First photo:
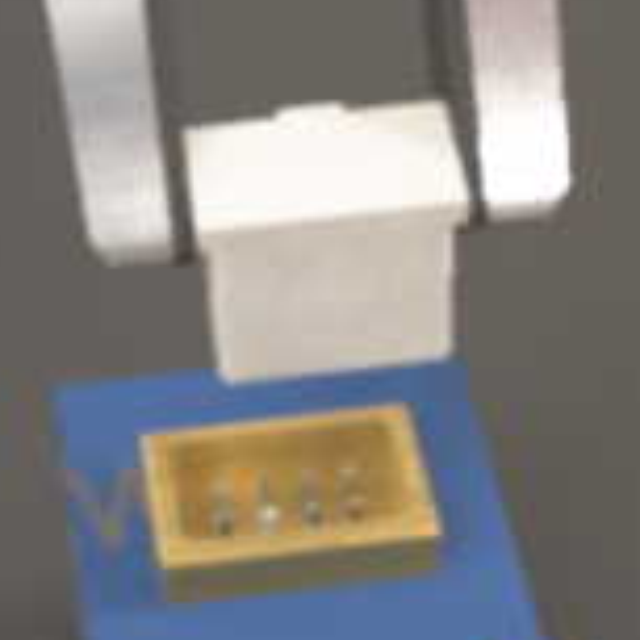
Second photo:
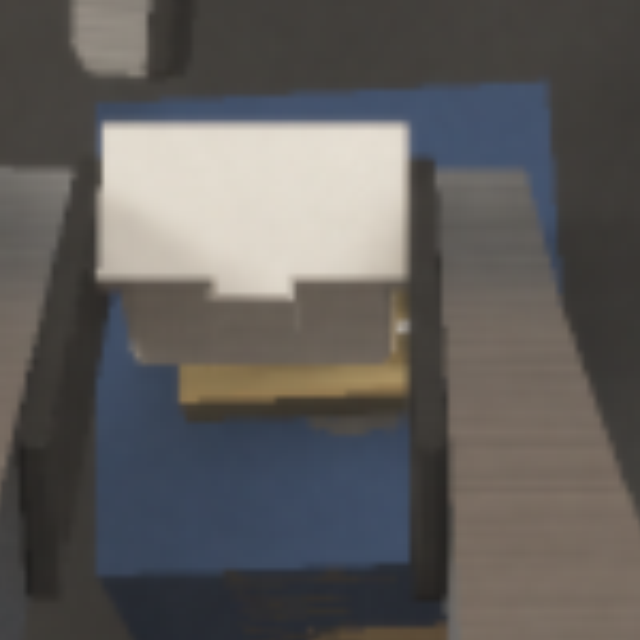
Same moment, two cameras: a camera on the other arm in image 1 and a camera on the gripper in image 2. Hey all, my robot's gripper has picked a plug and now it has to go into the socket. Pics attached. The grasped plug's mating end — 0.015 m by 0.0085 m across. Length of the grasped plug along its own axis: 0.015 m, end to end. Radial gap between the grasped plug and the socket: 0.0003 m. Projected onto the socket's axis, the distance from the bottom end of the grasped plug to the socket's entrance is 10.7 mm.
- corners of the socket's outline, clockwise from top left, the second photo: x=200, y=237, x=449, y=225, x=456, y=363, x=202, y=375
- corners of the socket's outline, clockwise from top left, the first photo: x=165, y=444, x=388, y=418, x=413, y=514, x=183, y=543
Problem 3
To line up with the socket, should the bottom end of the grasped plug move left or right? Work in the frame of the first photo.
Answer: left
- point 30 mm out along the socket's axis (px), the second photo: x=295, y=115
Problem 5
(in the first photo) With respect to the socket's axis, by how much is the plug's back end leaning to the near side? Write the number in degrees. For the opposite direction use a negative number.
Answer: 2.5
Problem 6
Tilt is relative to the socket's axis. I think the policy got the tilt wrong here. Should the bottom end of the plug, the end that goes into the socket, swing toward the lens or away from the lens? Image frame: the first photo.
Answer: toward
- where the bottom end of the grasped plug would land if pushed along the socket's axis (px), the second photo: x=276, y=354
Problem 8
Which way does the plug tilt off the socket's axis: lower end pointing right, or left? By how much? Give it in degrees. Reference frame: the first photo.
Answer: right, 1.9°
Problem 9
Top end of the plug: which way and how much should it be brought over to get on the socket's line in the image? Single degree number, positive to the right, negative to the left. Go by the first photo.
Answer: 1.9°
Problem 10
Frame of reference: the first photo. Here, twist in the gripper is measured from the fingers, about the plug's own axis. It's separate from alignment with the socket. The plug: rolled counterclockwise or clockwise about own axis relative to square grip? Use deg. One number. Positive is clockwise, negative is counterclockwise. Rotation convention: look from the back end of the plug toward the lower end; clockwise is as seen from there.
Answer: 0.0
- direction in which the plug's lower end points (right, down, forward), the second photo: [0.00, 0.47, 0.88]
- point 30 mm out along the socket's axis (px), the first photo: x=288, y=138
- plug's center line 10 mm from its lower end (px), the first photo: x=324, y=217
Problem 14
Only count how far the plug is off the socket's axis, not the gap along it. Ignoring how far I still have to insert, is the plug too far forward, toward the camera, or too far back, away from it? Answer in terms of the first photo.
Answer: It's too far back.
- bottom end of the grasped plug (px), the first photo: x=328, y=326
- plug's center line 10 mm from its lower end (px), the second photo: x=256, y=233
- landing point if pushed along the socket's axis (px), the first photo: x=326, y=437
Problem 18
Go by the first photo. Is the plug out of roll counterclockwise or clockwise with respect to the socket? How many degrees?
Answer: clockwise, 2.1°
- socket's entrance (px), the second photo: x=327, y=300
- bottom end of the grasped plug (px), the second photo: x=263, y=298
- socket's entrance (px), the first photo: x=288, y=479
